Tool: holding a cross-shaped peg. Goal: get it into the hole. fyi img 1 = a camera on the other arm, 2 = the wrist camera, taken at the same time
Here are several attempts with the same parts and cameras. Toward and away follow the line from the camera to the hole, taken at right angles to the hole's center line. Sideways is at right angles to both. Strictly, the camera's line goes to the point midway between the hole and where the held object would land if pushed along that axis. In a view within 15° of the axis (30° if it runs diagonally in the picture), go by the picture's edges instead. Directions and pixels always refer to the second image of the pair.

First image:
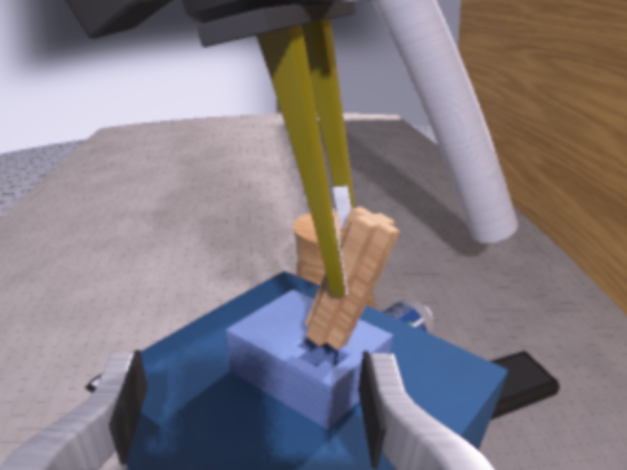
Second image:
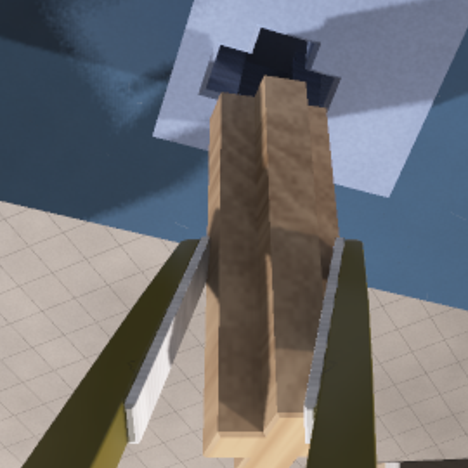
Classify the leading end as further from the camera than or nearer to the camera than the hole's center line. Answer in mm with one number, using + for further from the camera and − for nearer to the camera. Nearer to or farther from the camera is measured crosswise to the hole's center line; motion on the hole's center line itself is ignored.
+1
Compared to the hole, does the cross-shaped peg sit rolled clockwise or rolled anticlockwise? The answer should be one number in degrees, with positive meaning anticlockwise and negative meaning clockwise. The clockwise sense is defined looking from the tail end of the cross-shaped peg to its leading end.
-1.0
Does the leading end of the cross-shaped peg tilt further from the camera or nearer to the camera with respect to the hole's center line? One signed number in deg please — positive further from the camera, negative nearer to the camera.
-14.9
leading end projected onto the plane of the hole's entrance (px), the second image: [272, 89]

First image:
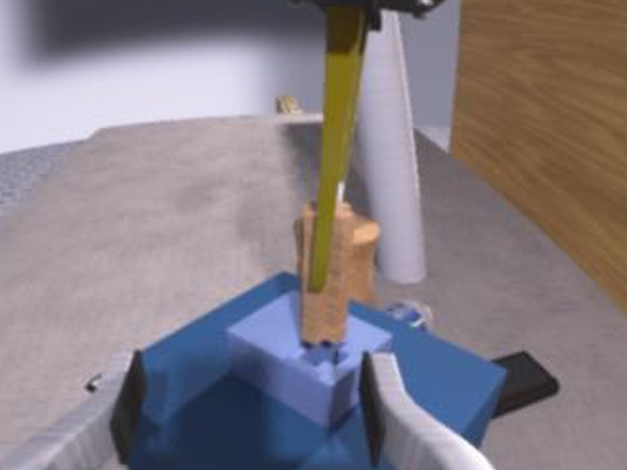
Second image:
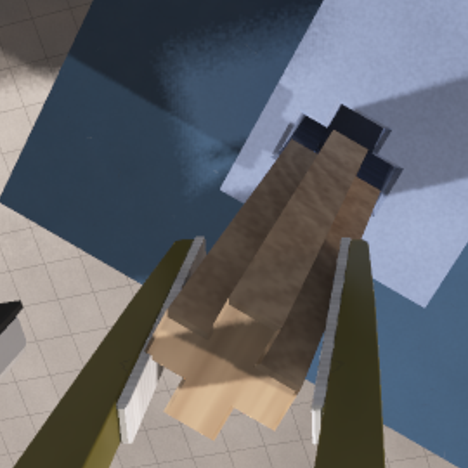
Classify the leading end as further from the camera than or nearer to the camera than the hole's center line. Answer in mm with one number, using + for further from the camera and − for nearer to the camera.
0
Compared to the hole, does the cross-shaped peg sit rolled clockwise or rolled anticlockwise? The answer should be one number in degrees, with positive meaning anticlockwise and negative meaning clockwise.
0.0
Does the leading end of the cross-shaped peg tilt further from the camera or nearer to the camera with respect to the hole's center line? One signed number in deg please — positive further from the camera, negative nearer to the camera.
0.0
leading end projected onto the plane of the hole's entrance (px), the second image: [337, 161]

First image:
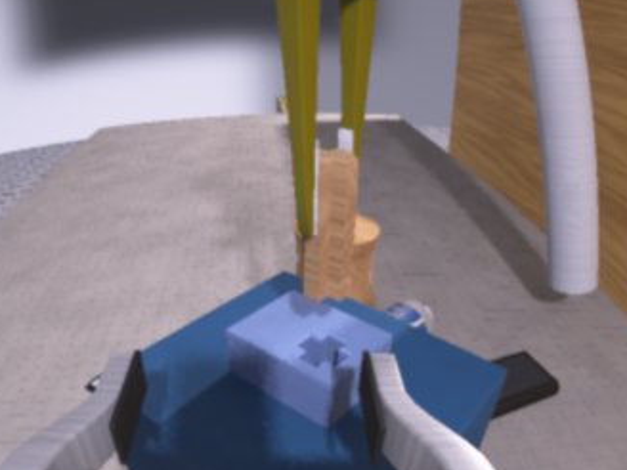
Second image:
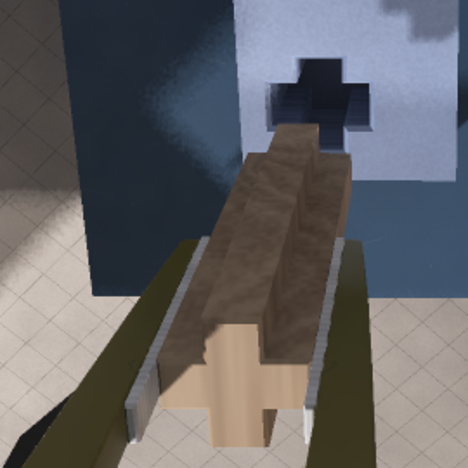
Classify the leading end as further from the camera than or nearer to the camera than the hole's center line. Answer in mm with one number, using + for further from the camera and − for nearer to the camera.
0
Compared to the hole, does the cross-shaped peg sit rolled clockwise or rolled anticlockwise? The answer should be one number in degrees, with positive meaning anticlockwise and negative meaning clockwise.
0.0
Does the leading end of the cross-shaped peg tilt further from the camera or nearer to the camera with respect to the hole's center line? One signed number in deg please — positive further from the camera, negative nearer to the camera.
0.0
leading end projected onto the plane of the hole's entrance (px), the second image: [319, 106]
